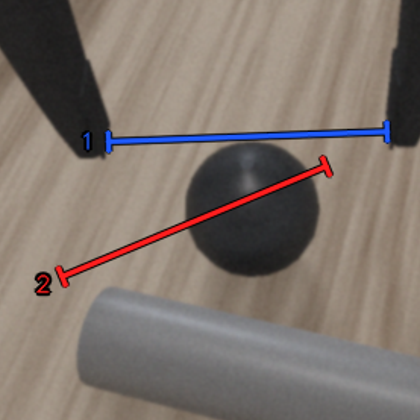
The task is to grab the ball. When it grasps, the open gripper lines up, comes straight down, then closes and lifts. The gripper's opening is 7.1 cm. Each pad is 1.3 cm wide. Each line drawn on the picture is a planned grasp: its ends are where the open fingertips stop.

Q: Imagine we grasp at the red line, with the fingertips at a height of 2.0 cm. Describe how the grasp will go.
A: It's held firmly, and lifts cleanly.
